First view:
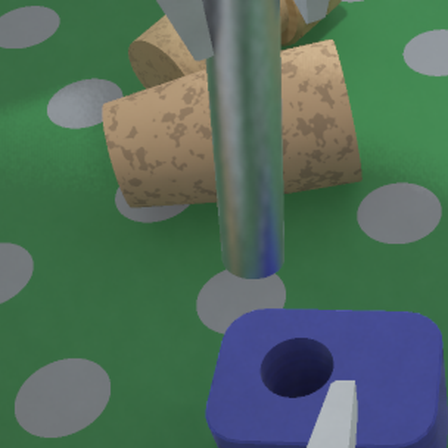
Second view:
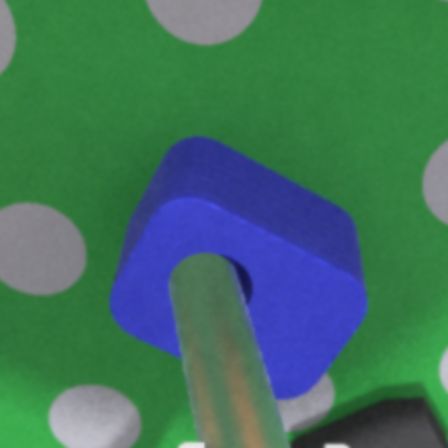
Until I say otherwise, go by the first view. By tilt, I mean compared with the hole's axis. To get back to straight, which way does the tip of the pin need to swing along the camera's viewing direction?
Away from the camera
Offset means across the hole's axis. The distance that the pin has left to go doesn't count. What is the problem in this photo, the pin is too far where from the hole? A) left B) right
A
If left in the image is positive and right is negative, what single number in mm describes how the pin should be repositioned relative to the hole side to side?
-2 mm
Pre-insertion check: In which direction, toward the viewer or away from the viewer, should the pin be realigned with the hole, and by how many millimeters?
Toward the viewer, 9 mm
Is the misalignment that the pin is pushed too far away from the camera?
Yes
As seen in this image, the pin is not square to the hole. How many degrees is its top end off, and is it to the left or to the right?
10 degrees, to the right
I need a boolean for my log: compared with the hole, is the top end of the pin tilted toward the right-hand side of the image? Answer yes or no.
yes
